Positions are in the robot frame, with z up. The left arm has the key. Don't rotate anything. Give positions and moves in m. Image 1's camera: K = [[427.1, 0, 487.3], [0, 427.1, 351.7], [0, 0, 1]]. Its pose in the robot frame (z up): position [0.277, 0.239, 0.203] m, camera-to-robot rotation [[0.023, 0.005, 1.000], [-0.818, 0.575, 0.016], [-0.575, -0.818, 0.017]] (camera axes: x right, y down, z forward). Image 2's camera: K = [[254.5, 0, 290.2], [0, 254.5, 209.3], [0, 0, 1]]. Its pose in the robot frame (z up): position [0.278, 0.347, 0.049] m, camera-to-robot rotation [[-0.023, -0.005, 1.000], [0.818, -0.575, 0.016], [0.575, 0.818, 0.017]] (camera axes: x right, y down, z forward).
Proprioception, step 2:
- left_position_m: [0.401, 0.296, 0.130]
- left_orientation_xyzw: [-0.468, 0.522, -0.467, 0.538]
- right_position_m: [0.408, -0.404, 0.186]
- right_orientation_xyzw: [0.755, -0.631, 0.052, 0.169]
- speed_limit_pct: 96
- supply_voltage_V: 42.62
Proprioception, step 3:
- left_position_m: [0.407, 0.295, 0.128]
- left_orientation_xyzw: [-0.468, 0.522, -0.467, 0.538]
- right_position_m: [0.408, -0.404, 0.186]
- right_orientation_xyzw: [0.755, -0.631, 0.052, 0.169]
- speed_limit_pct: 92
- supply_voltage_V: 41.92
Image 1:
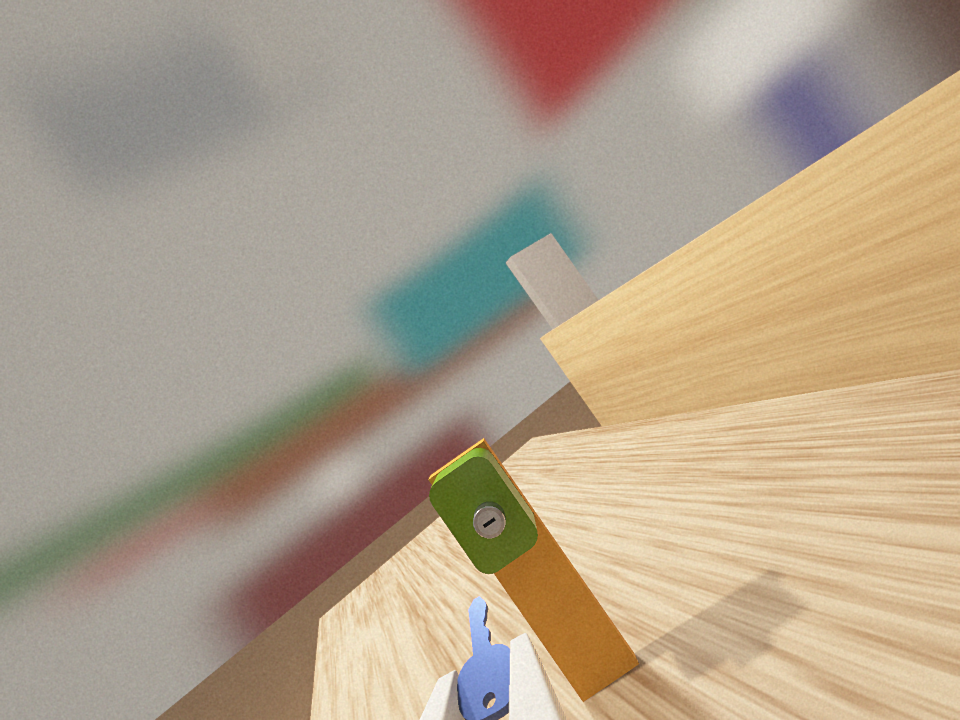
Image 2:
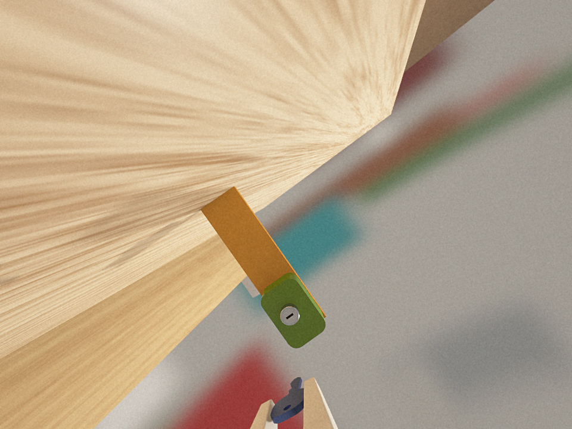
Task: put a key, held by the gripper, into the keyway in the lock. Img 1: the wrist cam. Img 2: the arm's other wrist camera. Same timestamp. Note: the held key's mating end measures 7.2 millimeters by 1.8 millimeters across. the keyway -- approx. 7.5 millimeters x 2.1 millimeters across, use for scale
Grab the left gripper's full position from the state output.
[0.407, 0.295, 0.128]

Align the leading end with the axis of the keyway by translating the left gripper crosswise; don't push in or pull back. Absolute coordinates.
[0.407, 0.295, 0.123]

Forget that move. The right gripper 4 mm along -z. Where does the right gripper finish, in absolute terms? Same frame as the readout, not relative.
[0.408, -0.404, 0.182]
